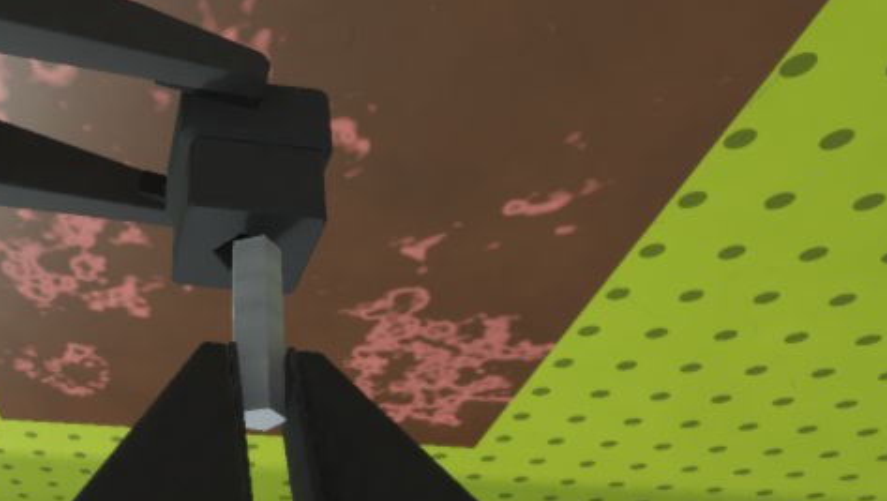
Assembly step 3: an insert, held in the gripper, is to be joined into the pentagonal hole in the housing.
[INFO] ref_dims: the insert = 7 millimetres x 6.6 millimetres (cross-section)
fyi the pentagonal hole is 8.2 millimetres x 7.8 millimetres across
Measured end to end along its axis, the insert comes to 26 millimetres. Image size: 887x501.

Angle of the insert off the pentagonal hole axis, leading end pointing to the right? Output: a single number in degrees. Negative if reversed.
-0.4
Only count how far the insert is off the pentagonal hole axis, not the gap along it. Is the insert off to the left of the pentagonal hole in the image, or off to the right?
It's off to the right.
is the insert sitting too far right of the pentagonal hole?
yes
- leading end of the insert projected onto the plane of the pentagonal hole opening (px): [253, 237]
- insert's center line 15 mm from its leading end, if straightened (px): [255, 341]
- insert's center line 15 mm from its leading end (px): [256, 344]
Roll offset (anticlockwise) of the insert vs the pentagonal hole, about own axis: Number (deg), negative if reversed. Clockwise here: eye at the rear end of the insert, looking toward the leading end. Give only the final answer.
-26.0
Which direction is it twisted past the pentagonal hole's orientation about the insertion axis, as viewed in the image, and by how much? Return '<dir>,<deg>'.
clockwise,26.0
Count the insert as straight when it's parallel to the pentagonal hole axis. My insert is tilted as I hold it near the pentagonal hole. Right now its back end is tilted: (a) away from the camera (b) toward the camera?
a
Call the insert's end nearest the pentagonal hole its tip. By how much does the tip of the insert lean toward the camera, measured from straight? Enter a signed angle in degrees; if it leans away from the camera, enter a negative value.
2.7°
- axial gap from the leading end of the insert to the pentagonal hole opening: 2.3 mm
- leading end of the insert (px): [254, 250]
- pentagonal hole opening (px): [244, 253]
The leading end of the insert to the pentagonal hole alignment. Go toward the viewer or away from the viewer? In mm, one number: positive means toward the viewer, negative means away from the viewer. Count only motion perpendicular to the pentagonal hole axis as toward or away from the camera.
-3.7
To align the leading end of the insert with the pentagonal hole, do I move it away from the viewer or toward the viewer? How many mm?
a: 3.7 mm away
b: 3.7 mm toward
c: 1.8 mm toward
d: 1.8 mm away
a
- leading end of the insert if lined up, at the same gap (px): [244, 266]
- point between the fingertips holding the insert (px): [256, 364]
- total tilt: 2.7 degrees
